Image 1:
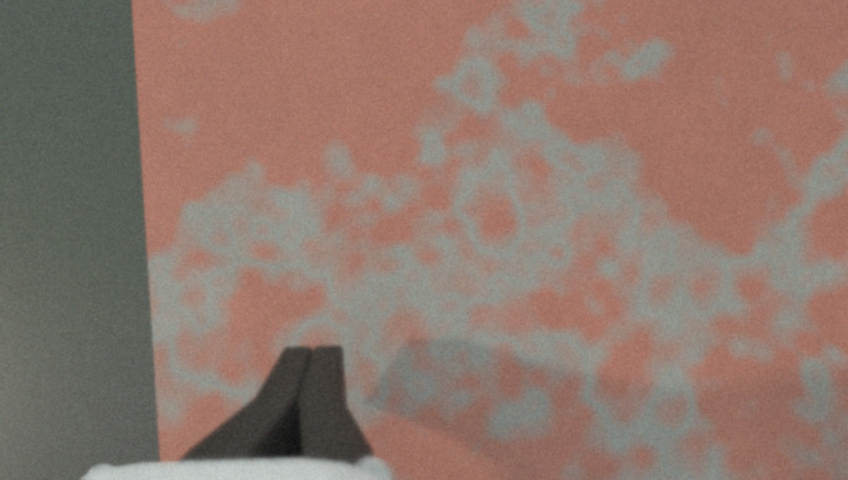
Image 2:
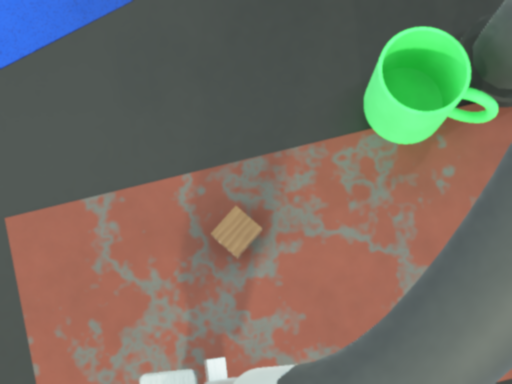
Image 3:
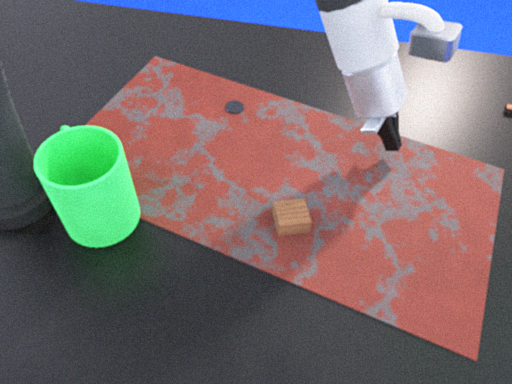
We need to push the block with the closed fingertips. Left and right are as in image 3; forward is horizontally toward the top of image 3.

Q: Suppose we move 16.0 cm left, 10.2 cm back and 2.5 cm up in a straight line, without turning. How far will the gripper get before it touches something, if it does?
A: All the way
